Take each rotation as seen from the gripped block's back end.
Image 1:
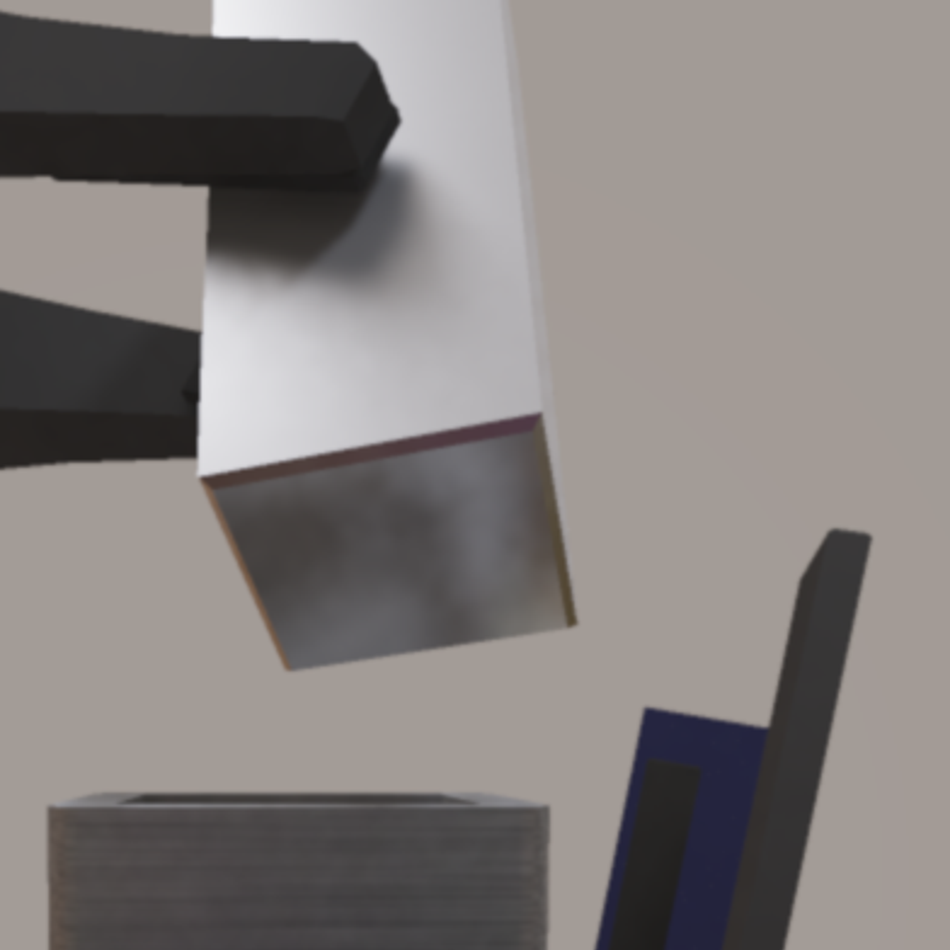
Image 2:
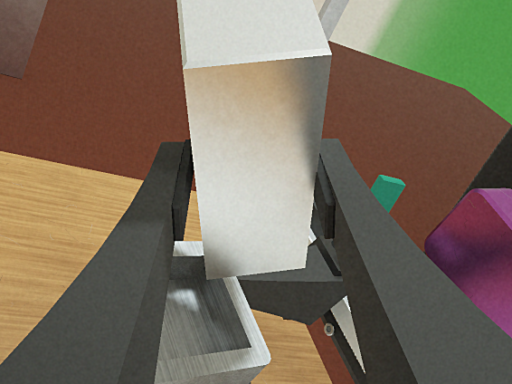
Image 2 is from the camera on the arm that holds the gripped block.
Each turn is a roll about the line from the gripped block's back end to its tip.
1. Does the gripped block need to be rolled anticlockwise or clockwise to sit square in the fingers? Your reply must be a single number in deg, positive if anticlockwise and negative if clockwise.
-6
